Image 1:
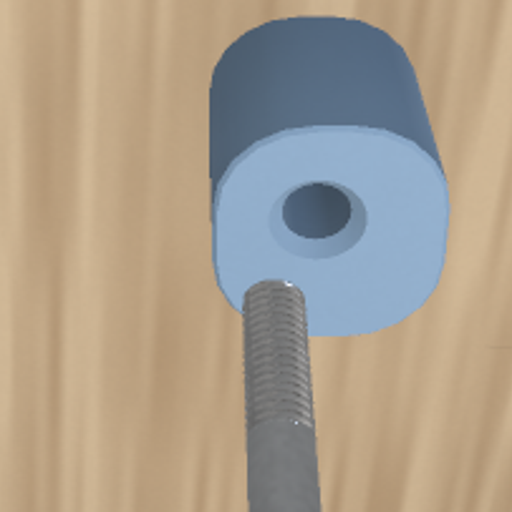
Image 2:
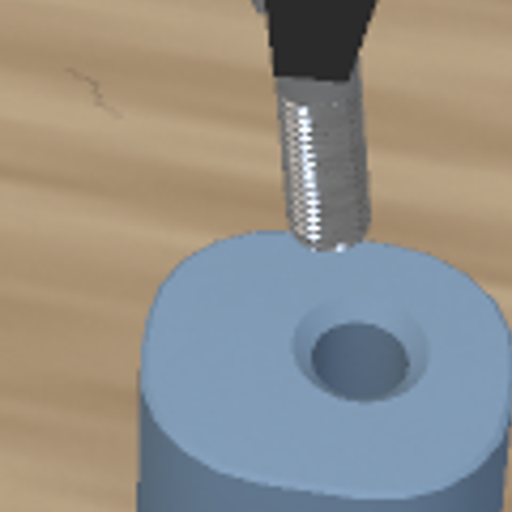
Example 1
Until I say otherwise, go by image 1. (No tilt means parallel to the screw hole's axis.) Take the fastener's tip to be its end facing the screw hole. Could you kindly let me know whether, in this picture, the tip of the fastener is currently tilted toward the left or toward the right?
The tip is tilted toward the right.
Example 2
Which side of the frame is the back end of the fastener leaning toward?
Left
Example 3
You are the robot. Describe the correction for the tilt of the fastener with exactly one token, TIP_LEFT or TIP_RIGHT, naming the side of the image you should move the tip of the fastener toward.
TIP_LEFT
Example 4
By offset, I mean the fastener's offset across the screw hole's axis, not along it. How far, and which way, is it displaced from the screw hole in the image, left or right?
5.1 mm left
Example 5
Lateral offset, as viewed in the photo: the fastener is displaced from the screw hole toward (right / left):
Left
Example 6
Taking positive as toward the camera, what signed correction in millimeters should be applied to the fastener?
+2.5 mm
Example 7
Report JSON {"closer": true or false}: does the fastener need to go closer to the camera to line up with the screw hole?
{"closer": true}
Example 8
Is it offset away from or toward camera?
Away
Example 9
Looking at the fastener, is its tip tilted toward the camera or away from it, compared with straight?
toward
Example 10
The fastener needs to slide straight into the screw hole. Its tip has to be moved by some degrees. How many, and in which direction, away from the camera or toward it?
5 degrees, away from the camera.
